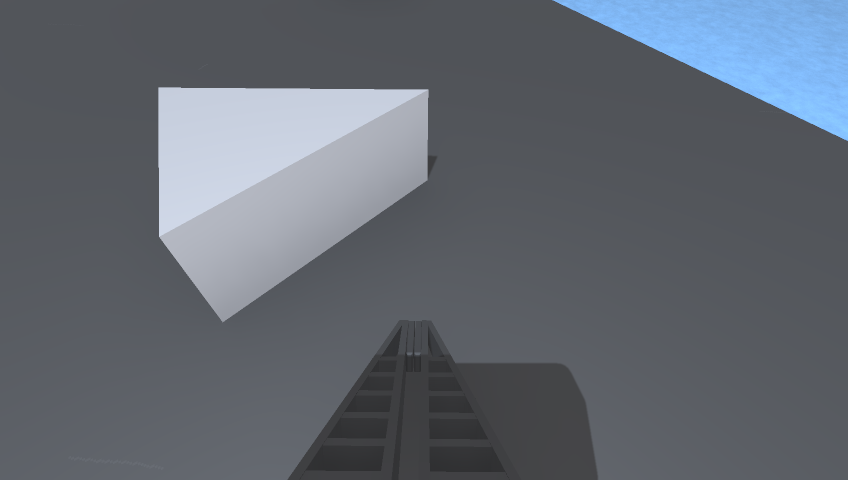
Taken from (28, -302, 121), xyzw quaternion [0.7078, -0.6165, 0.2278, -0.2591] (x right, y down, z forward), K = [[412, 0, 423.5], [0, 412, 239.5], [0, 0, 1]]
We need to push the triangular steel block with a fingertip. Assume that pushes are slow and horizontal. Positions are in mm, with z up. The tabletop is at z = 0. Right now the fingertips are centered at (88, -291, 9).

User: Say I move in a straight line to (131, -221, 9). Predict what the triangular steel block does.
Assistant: It slides, and turns clockwise by about 35° (seen from above).
